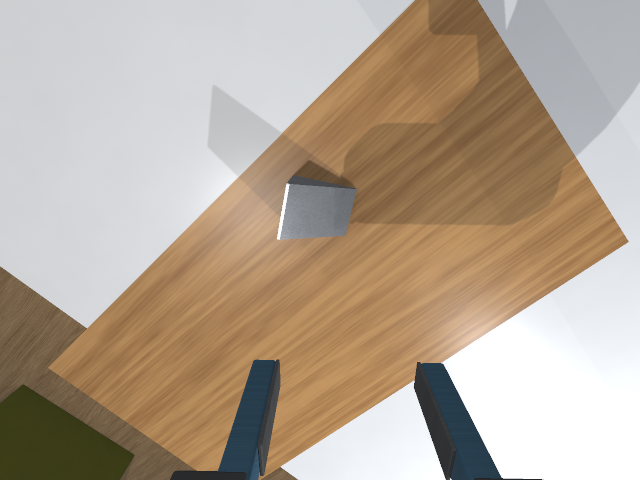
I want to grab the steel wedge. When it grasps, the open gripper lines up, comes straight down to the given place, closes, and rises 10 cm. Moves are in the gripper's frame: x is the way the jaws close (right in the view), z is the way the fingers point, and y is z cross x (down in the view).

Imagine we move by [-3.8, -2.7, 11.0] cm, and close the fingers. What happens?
It swings in the fingers, since they grip too far from its center of mass.

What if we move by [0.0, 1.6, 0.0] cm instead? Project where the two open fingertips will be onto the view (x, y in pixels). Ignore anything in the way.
[281, 402] and [410, 404]

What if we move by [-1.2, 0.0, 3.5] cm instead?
[267, 321] and [373, 323]
